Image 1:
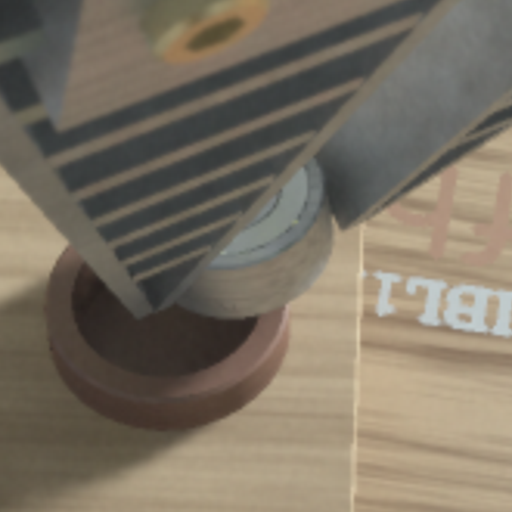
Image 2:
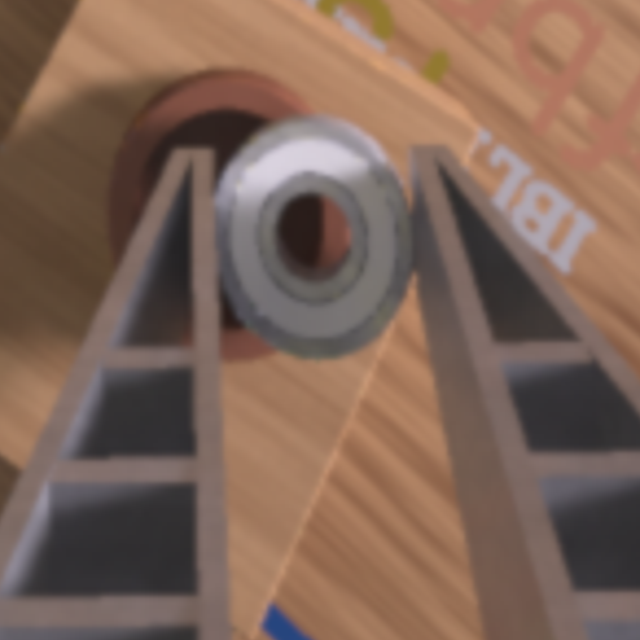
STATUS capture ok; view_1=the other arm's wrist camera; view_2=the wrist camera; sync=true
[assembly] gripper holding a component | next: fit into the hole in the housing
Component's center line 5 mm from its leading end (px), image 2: [313, 232]

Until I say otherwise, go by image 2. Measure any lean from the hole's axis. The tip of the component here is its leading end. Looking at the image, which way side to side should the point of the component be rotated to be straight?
Left
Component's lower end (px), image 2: [314, 224]
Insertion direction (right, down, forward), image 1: [-0.06, 0.58, 0.81]
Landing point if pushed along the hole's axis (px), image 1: [241, 263]

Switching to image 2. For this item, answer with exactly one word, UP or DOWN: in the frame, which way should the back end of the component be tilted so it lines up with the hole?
DOWN
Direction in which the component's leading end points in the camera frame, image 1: [0.07, 0.62, 0.78]
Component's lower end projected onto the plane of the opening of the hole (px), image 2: [312, 214]
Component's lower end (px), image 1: [240, 242]
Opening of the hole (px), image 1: [167, 296]
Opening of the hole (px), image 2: [229, 216]
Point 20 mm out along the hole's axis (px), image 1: [156, 162]
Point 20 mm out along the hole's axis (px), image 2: [231, 283]
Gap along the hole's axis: 3.3 mm
